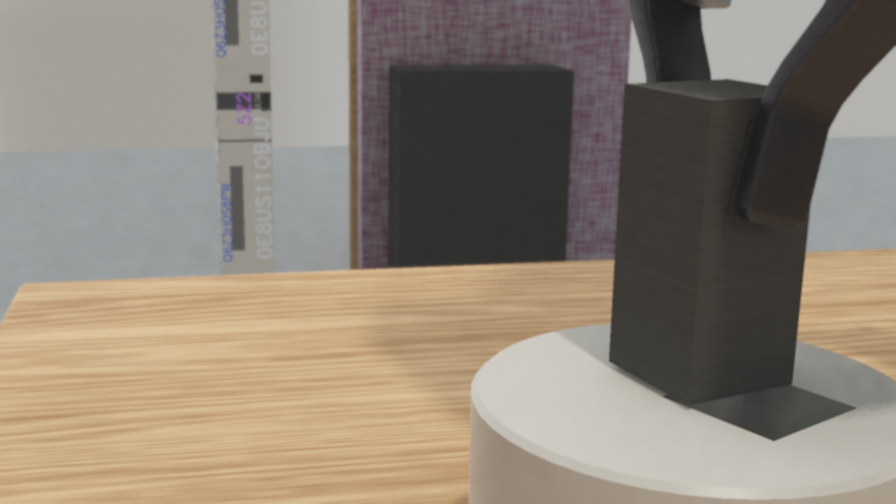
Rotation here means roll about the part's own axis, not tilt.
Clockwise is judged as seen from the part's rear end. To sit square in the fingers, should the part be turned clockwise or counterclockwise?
Clockwise
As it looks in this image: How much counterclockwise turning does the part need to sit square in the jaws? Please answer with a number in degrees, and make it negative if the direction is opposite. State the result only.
-2
